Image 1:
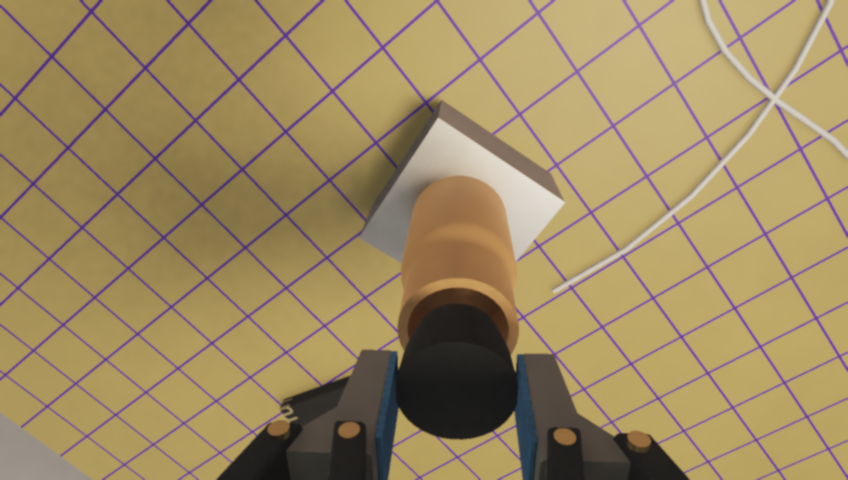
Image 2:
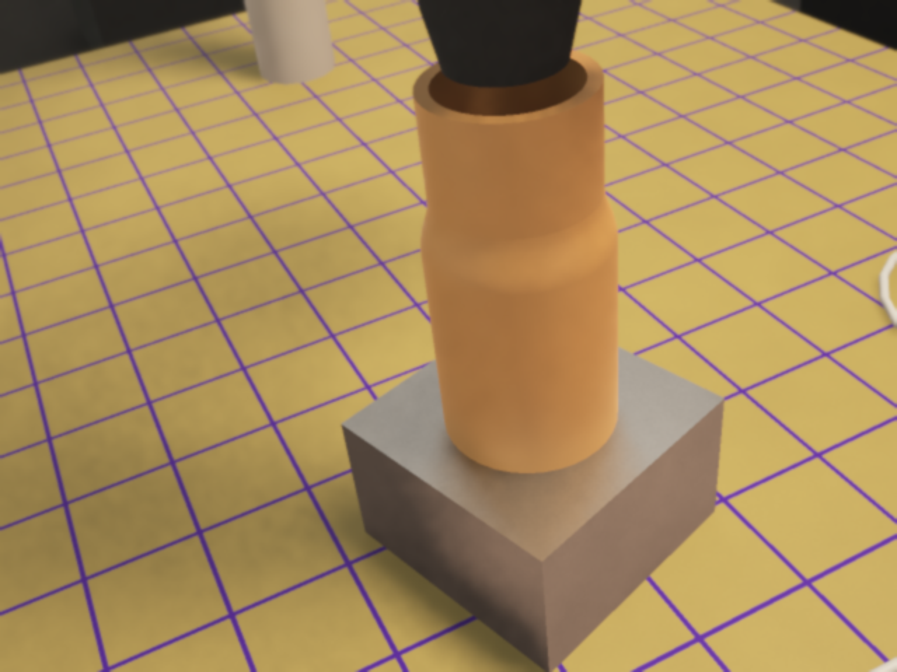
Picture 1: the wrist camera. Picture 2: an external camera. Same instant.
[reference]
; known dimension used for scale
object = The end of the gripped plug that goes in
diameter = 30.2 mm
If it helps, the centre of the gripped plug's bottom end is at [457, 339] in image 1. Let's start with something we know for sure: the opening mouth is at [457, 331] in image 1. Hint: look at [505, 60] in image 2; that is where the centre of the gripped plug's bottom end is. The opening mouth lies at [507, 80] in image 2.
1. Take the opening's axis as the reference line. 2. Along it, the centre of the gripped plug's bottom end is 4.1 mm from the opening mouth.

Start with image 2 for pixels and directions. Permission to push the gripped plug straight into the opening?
Yes. It's lined up and straight, so push it straight in.
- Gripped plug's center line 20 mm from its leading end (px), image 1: [456, 383]
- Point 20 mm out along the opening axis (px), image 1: [457, 373]
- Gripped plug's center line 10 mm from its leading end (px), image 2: [501, 8]
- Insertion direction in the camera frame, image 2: [0.10, 0.79, 0.61]
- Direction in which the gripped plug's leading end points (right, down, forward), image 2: [0.10, 0.79, 0.60]
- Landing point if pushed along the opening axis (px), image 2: [506, 80]
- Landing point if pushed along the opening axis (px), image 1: [457, 331]
